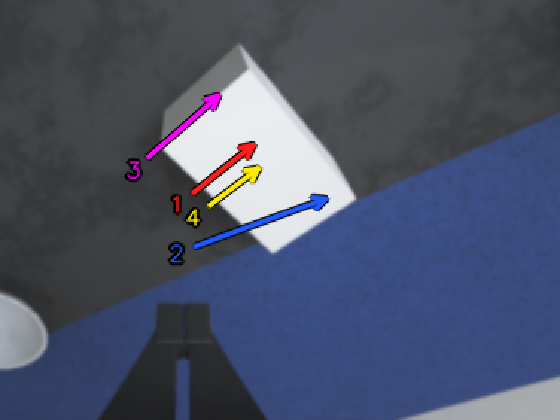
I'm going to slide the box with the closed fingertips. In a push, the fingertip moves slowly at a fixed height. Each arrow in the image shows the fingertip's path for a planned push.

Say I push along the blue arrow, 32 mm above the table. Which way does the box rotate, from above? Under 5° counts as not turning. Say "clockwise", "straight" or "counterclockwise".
counterclockwise
